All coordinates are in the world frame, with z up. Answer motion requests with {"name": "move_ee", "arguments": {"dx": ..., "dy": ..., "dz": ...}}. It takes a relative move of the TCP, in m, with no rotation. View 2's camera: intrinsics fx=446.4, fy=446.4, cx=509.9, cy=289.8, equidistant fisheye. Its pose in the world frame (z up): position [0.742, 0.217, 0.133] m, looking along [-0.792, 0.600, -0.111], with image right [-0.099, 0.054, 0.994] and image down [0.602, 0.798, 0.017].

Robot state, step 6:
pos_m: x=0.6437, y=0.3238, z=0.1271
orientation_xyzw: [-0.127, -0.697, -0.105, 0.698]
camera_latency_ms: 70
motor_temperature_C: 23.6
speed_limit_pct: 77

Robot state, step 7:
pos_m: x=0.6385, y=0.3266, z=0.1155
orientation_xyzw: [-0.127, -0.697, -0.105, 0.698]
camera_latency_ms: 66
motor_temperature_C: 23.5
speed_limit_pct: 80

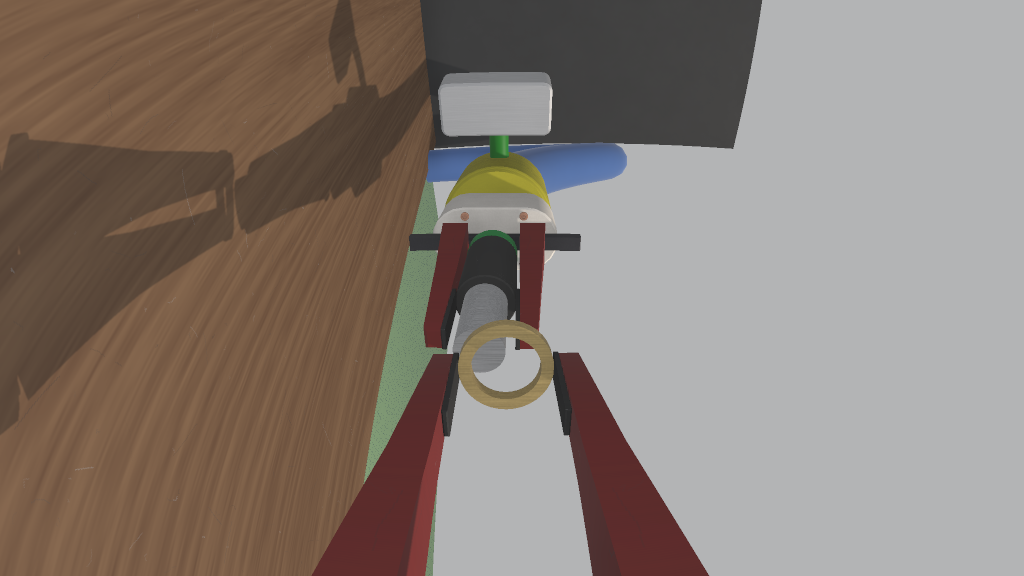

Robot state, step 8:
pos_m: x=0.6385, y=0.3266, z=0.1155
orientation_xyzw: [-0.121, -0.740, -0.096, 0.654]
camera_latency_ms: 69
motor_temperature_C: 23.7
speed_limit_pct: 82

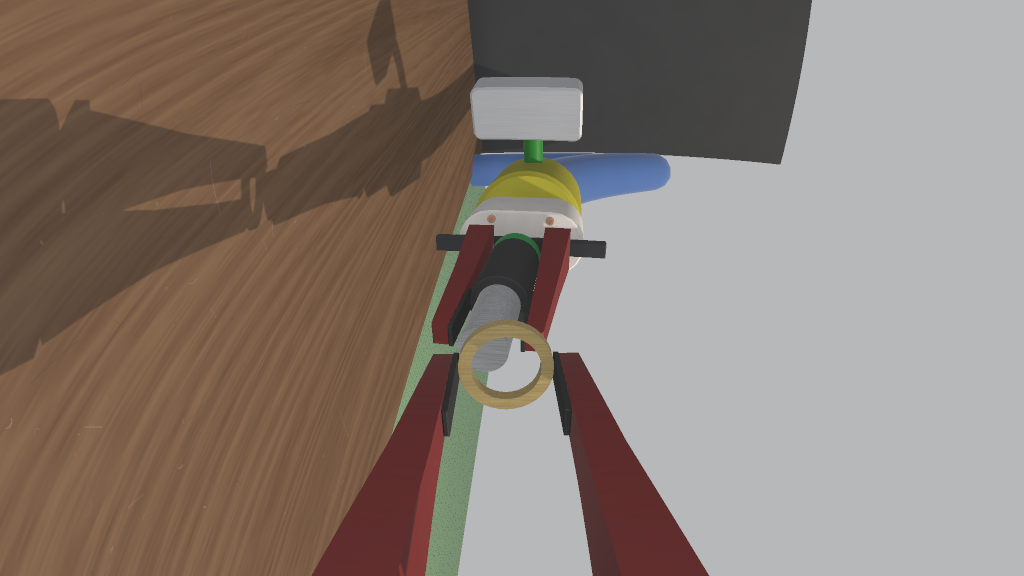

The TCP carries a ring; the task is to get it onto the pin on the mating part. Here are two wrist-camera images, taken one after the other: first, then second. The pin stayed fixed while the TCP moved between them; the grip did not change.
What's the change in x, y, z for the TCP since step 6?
x=-0.0052, y=0.0028, z=-0.0116

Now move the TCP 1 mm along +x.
{"name": "move_ee", "arguments": {"dx": 0.0010, "dy": 0.0000, "dz": 0.0000}}
